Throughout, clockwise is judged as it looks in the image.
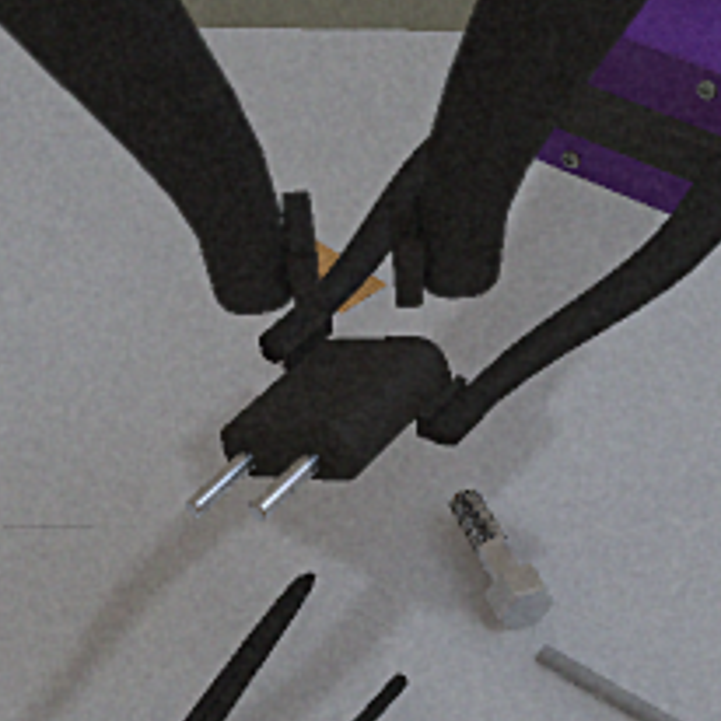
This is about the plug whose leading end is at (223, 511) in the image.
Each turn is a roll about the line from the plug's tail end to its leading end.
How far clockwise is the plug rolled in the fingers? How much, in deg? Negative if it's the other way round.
-29
